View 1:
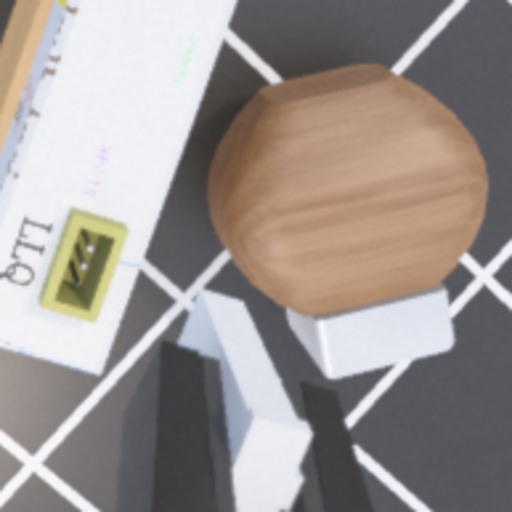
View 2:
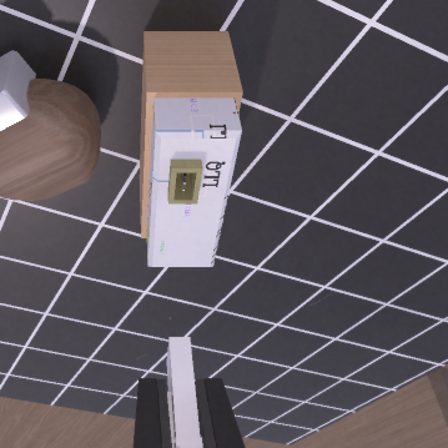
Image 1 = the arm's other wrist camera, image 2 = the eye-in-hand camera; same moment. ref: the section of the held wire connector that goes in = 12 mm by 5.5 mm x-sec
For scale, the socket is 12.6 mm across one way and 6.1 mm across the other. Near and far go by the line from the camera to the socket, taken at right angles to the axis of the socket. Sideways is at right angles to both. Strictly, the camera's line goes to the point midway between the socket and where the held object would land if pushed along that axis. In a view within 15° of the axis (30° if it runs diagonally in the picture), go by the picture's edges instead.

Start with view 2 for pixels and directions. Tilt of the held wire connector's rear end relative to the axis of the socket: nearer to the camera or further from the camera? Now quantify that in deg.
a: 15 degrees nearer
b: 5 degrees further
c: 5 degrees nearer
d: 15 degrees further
c

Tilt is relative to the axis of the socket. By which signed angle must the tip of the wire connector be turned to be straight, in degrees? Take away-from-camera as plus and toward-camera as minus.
-5°

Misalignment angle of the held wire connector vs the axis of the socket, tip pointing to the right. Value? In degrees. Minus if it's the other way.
-1

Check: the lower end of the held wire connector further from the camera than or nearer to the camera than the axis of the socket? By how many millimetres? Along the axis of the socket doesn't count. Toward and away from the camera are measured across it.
Further, 10.8 mm
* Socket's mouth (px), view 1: (84, 269)
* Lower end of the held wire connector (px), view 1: (202, 338)
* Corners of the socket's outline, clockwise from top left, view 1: (80, 227), (116, 238), (89, 311), (53, 301)
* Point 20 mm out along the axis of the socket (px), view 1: (101, 319)
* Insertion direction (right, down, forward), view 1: [-0.13, -0.13, 0.98]
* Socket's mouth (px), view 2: (184, 186)
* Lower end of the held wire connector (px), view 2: (177, 348)
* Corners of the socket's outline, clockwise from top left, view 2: (176, 172), (196, 172), (192, 200), (173, 200)
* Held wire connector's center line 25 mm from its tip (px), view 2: (185, 440)
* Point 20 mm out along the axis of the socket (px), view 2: (190, 236)
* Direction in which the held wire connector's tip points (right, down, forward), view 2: [0.00, -0.69, 0.72]
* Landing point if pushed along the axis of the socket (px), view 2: (167, 211)
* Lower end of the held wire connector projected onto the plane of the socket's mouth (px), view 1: (136, 210)
